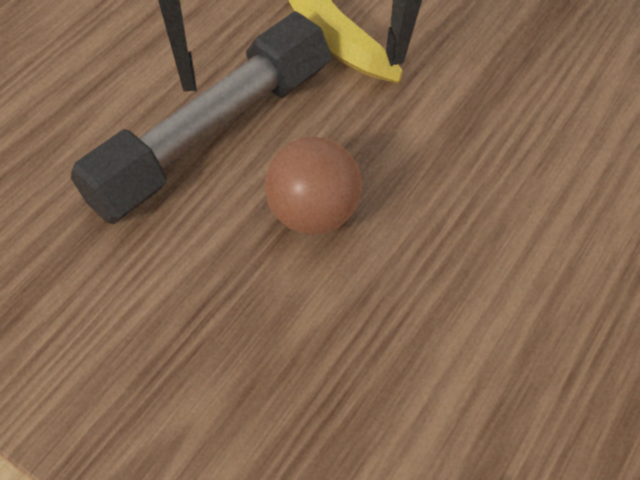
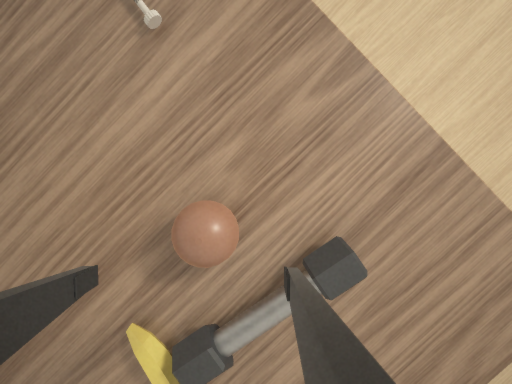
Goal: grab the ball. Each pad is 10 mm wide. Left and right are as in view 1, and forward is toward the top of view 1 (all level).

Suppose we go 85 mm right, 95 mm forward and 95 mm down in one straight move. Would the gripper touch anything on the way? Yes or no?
No
